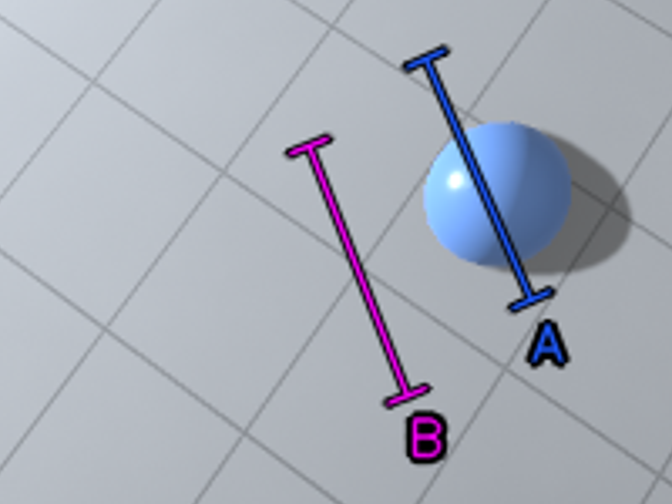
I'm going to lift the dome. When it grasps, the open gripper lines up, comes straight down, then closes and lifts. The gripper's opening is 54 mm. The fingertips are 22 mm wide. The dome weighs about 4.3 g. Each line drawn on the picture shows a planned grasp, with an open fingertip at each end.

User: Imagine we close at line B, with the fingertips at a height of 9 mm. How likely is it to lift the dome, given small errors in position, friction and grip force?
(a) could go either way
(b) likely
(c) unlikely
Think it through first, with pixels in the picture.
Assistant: Open fingertips: (309, 146) and (407, 395)
Way in: clear.
Between the pads: nothing. They close 6 mm to the side of it.
Answer: c
